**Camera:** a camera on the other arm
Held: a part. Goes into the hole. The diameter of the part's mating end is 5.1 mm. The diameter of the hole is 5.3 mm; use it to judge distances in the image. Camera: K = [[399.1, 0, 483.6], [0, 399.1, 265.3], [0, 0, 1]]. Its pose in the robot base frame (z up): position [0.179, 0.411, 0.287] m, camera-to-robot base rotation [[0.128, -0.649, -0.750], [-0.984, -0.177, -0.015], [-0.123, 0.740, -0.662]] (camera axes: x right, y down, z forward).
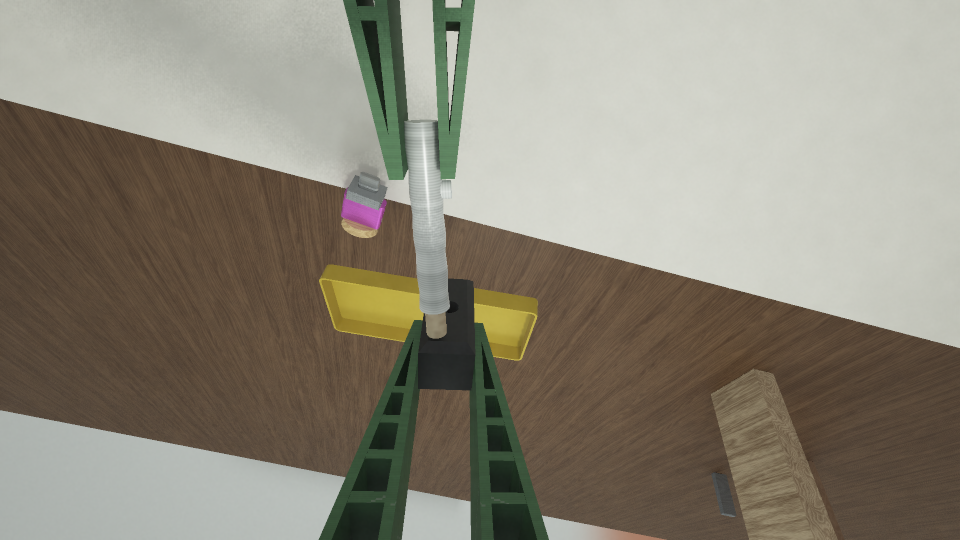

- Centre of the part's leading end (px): (436, 333)
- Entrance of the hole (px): (449, 306)
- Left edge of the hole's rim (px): (440, 306)
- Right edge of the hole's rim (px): (458, 307)
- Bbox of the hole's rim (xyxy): [440, 301, 458, 312]
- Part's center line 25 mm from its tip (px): (430, 242)
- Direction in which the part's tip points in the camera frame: [0.01, 0.91, 0.42]
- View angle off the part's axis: 56°
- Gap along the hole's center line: 1.6 mm
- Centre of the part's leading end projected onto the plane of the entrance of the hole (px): (436, 337)

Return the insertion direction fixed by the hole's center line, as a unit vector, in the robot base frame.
[-0.96, -0.07, 0.26]

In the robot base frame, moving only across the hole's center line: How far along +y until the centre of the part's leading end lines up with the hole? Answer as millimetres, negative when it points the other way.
-1.3

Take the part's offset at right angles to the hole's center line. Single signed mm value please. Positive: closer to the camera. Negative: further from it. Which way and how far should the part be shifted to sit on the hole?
-12.6

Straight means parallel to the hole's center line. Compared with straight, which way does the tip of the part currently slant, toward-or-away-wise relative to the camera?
Toward the camera

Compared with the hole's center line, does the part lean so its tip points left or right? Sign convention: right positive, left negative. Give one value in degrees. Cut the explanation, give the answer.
5

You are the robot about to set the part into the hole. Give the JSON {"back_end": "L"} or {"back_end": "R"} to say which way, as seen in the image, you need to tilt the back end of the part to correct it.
{"back_end": "R"}

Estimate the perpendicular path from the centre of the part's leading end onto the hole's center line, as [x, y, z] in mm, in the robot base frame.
[-3.4, -1.3, -12.5]

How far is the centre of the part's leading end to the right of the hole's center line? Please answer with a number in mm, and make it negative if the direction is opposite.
-3.1

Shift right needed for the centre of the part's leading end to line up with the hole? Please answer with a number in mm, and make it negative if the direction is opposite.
3.1
